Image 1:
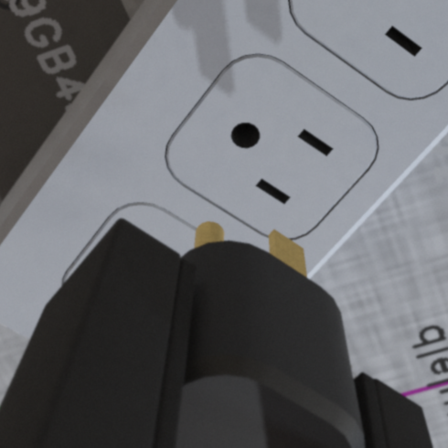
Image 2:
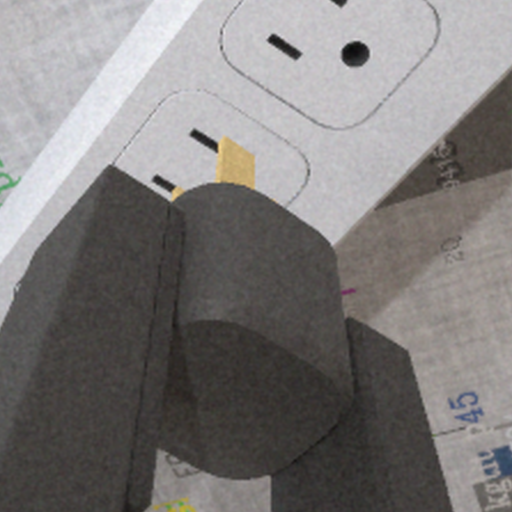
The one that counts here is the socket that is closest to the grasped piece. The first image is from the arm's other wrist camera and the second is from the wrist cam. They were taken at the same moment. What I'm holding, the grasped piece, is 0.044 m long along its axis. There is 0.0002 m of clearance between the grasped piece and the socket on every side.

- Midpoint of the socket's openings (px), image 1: (271, 152)
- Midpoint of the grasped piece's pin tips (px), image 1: (238, 250)
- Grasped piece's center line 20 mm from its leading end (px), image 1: (238, 328)
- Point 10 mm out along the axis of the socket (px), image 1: (272, 180)
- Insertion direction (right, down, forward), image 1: [-0.01, -0.43, 0.90]
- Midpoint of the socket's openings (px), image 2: (208, 177)
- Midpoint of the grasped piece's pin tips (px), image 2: (237, 188)
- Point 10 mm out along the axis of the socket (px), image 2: (206, 207)
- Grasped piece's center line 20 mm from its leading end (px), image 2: (233, 268)
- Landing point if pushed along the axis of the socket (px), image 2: (238, 136)
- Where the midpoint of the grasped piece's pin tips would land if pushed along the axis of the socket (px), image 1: (240, 196)
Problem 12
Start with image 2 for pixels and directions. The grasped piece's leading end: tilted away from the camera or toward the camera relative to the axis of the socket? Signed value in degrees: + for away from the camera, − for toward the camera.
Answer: -1
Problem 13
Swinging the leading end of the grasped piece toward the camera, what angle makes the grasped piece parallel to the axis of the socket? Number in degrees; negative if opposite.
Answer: -1
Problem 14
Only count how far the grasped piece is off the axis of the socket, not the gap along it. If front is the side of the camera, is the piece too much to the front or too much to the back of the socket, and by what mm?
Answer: Too much to the front, 9.5 mm.
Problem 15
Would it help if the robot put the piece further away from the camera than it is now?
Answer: Yes
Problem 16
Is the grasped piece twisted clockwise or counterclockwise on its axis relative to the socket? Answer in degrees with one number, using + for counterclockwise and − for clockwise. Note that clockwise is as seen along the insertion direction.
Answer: -2
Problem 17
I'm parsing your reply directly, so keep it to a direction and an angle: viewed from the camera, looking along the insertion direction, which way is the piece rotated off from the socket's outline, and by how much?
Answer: clockwise 2°
